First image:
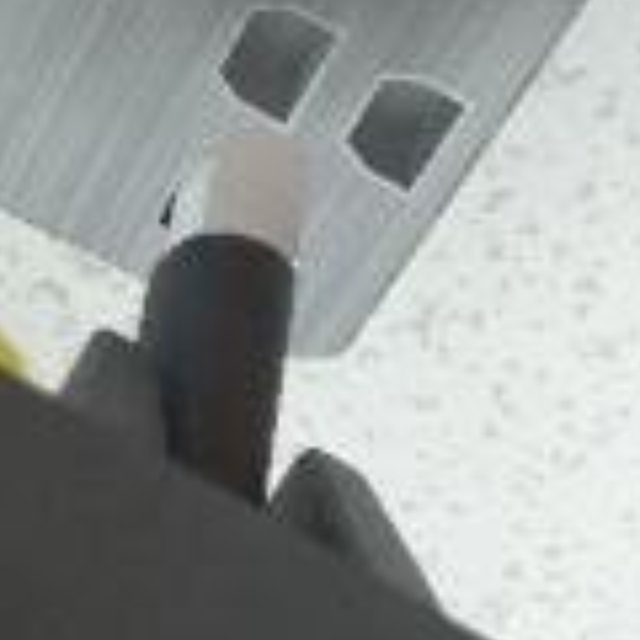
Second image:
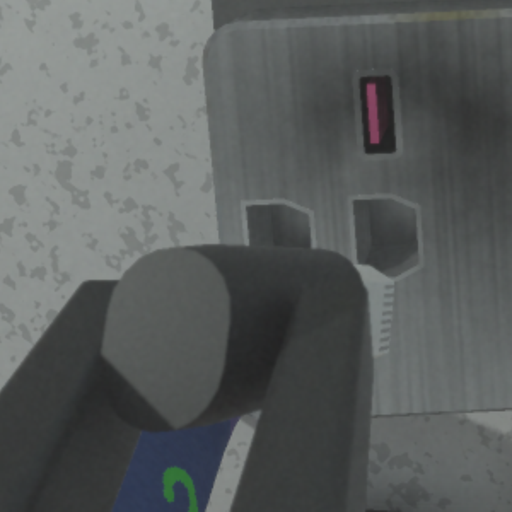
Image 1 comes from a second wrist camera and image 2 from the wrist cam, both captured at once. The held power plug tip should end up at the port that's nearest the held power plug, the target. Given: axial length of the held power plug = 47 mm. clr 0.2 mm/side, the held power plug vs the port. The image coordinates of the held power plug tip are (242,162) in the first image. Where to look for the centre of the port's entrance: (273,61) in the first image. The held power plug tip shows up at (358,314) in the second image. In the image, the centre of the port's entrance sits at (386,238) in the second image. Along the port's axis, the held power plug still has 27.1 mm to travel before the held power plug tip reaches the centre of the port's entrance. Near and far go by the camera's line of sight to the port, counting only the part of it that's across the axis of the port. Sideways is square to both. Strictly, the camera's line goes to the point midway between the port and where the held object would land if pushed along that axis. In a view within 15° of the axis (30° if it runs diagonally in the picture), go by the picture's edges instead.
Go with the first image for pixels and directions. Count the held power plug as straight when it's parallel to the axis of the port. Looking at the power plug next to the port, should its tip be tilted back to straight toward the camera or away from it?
Its tip should be tilted back away from the camera.

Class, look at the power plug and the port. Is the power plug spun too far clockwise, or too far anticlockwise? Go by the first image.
clockwise

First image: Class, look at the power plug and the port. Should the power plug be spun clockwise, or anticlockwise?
anticlockwise

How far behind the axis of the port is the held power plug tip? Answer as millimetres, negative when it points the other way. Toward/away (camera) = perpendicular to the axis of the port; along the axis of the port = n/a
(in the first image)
0.0
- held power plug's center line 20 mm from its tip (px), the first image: (213,329)
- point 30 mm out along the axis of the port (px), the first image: (238,174)
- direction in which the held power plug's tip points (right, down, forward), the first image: [0.16, -0.89, 0.42]
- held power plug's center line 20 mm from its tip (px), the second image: (295,322)
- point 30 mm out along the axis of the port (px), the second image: (355,324)
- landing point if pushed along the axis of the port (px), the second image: (386,238)
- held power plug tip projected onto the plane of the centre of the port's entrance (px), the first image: (274,61)
